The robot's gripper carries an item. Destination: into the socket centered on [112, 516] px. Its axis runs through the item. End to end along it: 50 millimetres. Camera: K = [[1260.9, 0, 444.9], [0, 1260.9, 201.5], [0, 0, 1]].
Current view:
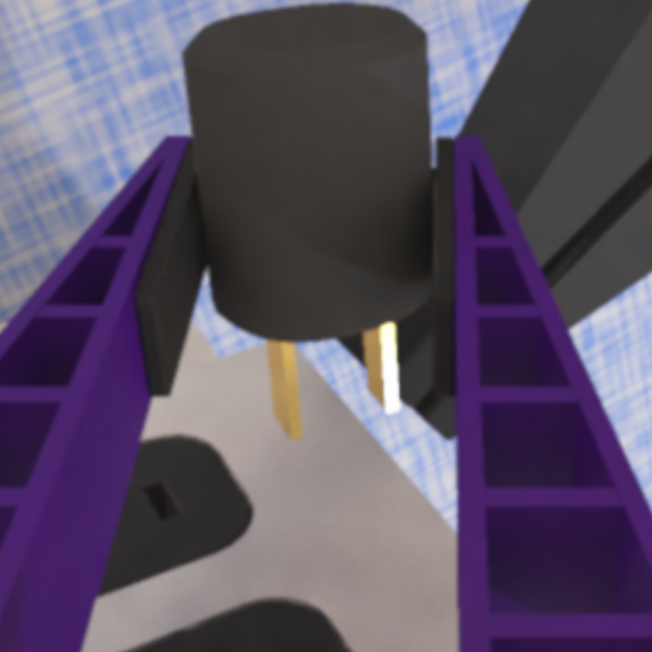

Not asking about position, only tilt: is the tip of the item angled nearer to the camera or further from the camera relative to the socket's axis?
Nearer

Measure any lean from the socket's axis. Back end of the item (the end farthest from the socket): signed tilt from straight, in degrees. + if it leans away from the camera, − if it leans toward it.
5°

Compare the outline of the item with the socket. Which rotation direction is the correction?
Counterclockwise

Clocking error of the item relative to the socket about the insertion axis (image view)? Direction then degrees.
CW 3 deg

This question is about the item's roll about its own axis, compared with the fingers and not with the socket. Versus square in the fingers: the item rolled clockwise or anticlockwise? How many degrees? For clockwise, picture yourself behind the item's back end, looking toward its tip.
Anticlockwise, 26°

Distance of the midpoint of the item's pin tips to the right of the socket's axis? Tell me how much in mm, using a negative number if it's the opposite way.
+28.7

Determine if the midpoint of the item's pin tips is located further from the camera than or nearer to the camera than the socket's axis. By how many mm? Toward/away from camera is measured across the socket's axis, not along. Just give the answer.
Further, 1.0 mm

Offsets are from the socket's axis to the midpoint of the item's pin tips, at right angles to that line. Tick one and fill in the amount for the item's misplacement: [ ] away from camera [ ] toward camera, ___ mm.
Away from camera, 1.0 mm

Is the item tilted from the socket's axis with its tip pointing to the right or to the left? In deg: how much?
0°

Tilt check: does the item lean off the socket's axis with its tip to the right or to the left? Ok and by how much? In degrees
0°

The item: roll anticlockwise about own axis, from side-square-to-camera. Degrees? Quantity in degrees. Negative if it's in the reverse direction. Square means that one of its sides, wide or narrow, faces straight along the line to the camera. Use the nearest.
+19

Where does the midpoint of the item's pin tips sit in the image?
(336, 415)

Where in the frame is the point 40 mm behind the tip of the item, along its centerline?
(311, 111)

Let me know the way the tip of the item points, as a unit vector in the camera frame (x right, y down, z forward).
[0.04, 0.93, 0.38]

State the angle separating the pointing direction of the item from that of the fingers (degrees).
100°

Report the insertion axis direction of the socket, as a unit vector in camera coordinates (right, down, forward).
[0.01, 0.89, 0.45]

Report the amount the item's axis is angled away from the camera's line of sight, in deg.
59°

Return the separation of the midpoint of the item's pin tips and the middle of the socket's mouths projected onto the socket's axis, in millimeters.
9.4 mm

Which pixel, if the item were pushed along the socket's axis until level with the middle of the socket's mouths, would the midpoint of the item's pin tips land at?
(340, 475)
